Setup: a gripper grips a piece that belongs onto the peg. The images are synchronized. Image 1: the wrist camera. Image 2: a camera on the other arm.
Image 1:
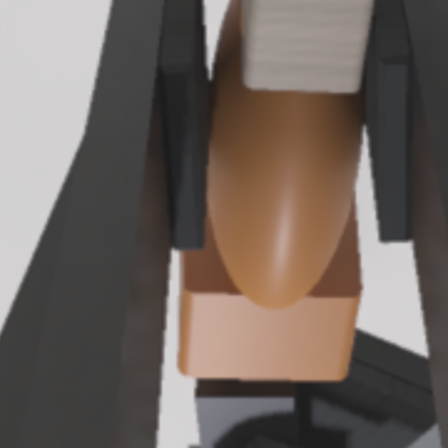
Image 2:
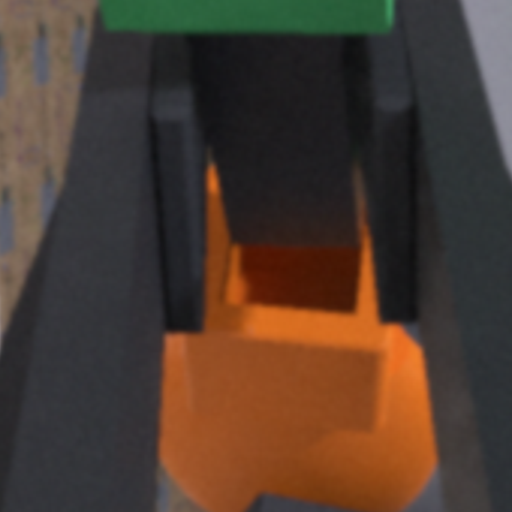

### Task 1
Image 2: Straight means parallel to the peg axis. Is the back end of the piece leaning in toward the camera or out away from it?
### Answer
toward

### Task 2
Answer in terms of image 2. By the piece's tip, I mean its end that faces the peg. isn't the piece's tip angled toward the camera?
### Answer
no

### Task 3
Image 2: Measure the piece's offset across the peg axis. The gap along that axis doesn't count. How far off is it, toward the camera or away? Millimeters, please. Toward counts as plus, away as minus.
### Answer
+2 mm

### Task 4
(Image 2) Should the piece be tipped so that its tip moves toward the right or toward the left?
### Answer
Its tip should move toward the left.

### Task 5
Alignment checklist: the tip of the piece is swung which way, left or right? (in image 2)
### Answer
right

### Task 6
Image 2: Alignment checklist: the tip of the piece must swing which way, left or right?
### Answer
left

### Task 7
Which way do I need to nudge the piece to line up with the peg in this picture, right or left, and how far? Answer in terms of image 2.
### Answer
Right, 1 mm

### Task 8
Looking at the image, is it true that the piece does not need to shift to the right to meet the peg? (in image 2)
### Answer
No
